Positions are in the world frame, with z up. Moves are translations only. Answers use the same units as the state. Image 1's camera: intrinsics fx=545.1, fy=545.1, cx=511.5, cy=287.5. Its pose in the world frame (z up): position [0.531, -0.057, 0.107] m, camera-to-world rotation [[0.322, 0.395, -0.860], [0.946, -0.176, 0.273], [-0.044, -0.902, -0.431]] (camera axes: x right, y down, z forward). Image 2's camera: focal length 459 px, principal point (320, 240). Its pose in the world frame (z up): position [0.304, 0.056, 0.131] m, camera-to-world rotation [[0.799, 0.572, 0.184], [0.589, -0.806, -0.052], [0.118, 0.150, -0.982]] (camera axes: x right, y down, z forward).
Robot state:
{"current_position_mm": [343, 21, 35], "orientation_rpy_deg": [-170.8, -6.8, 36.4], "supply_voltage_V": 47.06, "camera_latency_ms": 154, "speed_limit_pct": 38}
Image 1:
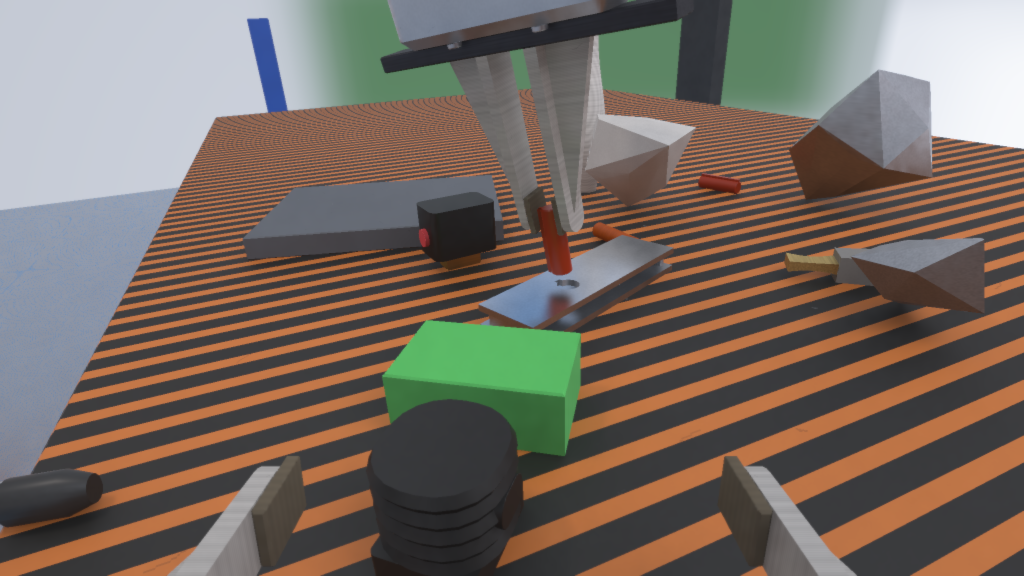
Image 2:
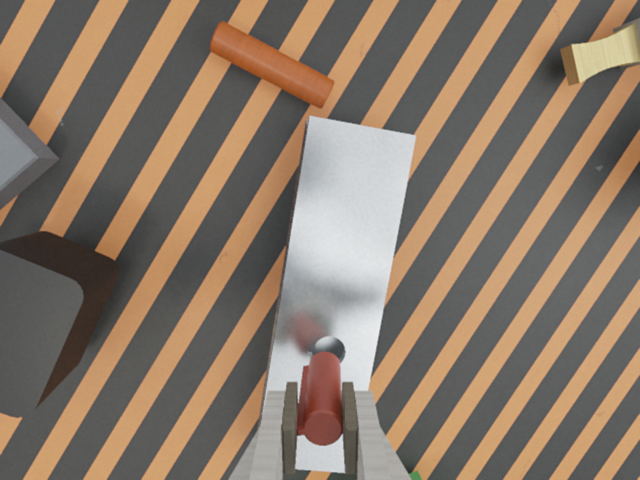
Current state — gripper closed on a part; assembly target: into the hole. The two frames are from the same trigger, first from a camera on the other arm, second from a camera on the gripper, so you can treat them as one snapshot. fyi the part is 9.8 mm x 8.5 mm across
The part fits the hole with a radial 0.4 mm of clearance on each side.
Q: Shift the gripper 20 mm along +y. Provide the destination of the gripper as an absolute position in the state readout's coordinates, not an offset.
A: [343, 41, 35]
